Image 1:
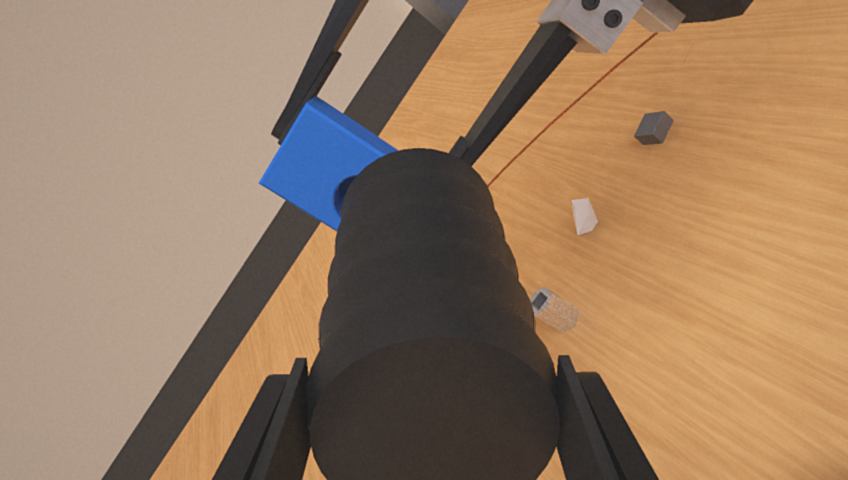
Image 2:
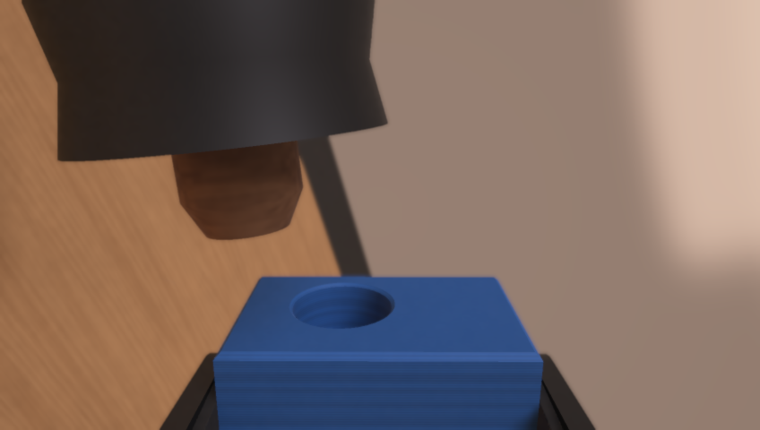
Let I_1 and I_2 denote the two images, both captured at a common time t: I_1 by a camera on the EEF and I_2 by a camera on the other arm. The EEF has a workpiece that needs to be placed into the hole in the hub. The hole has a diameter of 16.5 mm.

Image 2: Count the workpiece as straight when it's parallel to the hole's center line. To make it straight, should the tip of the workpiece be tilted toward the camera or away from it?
The tip should be tilted 4° away from the camera.
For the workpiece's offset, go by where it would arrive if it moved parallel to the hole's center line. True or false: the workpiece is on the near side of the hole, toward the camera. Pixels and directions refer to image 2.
True
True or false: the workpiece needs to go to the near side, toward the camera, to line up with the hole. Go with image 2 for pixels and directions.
False
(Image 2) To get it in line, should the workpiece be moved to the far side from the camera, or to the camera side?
To the far side from the camera, 12.4 mm.
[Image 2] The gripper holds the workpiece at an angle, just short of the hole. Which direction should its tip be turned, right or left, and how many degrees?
Left, 5 degrees
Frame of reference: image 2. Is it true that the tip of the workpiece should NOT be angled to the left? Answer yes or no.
no
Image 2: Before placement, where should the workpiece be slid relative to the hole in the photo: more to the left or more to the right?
It should be slid more to the right.
